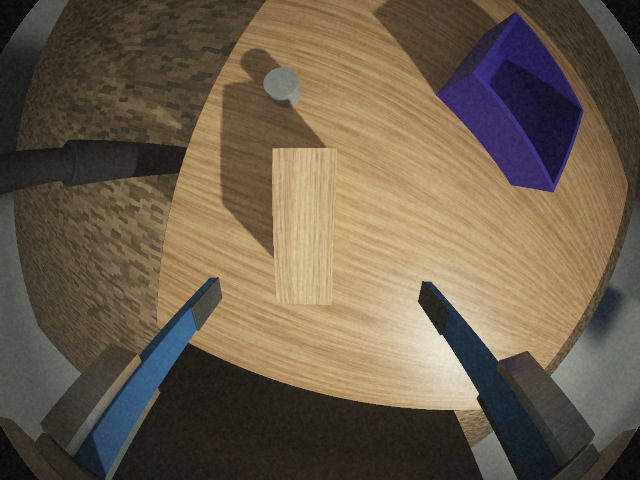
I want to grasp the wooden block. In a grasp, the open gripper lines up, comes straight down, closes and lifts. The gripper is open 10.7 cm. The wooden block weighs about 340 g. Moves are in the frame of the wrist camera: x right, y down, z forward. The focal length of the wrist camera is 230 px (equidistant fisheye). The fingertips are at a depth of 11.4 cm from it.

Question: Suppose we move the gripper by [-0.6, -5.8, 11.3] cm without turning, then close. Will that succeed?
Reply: Yes

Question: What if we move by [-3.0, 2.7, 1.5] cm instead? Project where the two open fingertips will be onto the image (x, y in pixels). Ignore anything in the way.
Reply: [193, 320] and [360, 331]

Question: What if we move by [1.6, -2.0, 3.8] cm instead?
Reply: [264, 248] and [418, 251]
